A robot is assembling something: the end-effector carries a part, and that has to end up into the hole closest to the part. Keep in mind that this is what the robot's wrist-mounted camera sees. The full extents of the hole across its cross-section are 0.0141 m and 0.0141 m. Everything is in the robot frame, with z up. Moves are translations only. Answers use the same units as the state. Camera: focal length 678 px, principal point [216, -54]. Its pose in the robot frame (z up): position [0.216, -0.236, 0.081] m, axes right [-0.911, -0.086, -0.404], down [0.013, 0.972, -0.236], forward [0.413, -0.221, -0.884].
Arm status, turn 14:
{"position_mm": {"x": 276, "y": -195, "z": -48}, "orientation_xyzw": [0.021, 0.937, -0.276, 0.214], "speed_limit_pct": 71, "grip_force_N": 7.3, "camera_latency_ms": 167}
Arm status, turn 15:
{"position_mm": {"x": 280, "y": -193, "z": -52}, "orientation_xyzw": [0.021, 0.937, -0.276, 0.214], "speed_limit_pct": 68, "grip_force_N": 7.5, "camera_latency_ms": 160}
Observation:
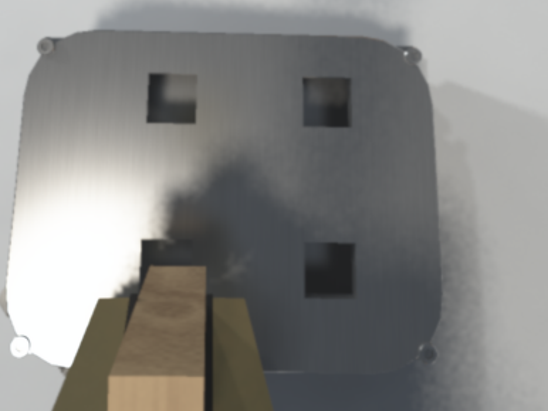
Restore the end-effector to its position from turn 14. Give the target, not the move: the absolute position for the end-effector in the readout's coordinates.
{"x": 276, "y": -195, "z": -48}
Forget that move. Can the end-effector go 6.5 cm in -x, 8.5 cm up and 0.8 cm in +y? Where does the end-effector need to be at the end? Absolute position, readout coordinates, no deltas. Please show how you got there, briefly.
Now at {"x": 280, "y": -193, "z": -52}
Move by {"x": -65, "y": 8, "z": 85}
x: 280 - 65 = 215
y: -193 + 8 = -185
z: -52 + 85 = 33
Final answer: {"x": 215, "y": -185, "z": 33}
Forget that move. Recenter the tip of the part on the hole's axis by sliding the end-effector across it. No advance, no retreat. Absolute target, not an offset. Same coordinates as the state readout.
{"x": 284, "y": -194, "z": -50}
